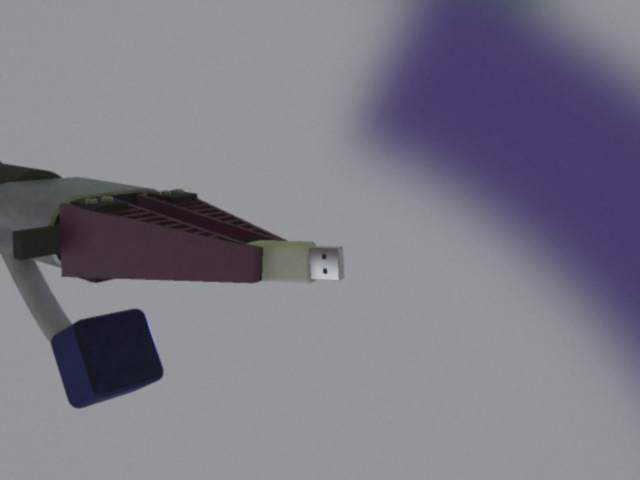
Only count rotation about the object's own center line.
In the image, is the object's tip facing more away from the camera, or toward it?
toward
